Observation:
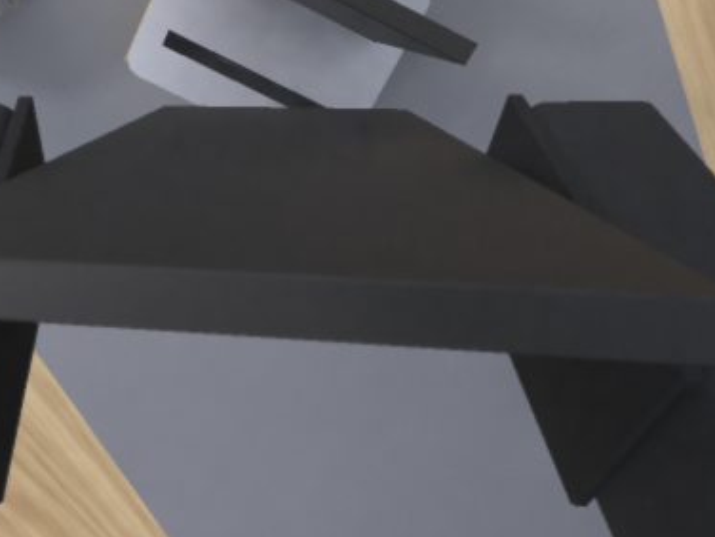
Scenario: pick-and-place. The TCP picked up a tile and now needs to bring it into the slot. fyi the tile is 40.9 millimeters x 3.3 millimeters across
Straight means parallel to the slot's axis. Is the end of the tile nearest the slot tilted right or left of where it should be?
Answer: right
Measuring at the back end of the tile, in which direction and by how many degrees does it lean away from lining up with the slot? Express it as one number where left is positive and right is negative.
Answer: +6.8°
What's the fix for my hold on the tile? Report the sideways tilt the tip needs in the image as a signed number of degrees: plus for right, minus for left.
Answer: -6.8°
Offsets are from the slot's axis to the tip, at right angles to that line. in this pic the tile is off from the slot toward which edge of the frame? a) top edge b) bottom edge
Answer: b
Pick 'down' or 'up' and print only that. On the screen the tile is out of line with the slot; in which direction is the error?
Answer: down
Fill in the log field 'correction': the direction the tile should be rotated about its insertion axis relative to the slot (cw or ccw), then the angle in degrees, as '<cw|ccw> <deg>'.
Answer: cw 25.8
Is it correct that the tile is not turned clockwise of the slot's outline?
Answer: Yes
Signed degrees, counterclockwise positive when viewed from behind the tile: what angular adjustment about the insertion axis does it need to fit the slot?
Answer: -25.8
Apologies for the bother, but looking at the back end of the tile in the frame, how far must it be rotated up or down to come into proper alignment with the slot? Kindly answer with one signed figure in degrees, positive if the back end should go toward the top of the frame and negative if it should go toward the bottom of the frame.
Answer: -3.7°
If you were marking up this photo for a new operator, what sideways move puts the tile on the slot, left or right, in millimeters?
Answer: Left, 3.5 mm
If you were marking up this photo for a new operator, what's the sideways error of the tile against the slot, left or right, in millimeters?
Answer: Right, 3.5 mm
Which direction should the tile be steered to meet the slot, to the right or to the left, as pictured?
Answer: It should be steered to the left.
